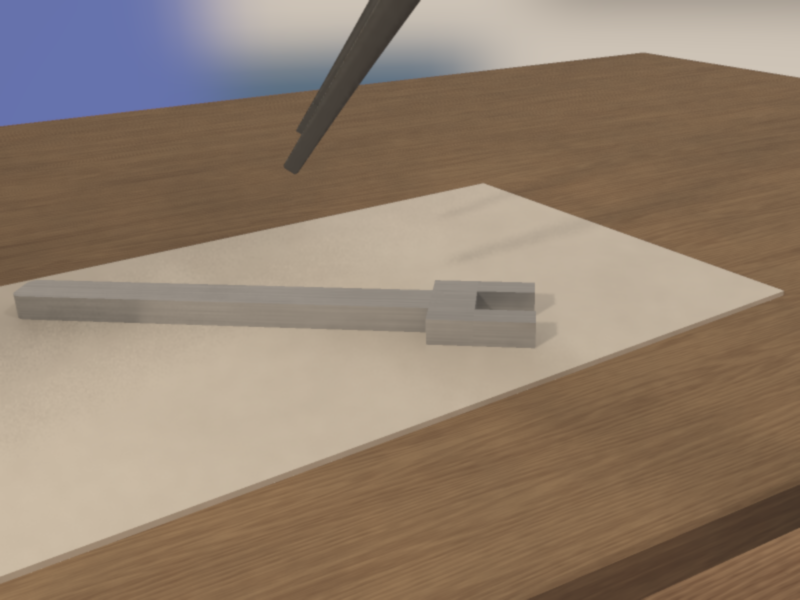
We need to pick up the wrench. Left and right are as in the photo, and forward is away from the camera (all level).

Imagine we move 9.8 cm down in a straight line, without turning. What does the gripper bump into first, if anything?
The table
